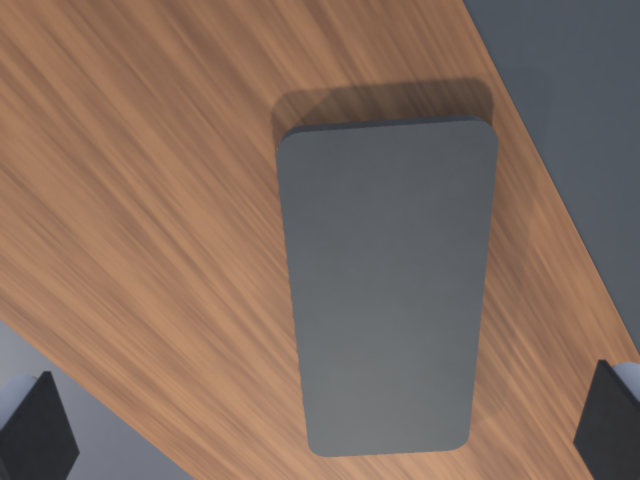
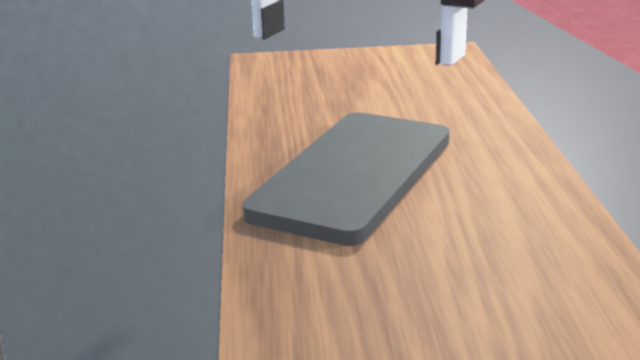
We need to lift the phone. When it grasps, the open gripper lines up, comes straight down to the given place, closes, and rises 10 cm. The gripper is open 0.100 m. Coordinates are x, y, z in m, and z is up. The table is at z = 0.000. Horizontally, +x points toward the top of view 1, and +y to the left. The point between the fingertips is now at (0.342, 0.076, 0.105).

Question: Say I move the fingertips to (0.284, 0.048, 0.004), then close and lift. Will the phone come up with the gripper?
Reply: Yes

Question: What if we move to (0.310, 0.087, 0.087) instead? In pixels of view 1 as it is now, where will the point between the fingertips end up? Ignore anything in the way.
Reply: (280, 446)

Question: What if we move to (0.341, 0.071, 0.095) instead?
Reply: (349, 374)

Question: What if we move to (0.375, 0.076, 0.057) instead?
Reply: (322, 164)

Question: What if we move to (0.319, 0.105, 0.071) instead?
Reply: (218, 375)

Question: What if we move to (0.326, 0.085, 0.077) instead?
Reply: (290, 372)

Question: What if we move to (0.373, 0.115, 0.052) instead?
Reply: (174, 165)
